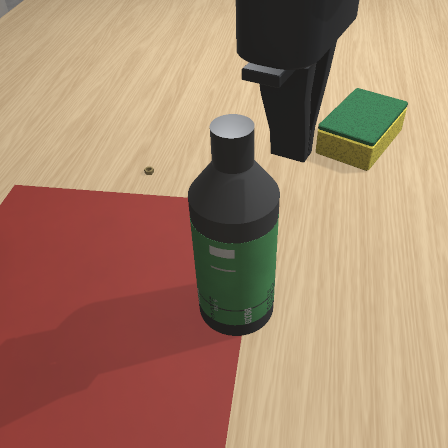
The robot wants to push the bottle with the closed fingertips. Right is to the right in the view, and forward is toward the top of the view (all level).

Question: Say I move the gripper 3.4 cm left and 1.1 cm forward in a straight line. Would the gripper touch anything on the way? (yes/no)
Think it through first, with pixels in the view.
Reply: Path of the gripper's tip: (291, 152) to (233, 144)
Height above the table: 17.2 cm to 17.2 cm
After 1.6 cm, a finger hits the bottle at (252, 130).
Answer: yes
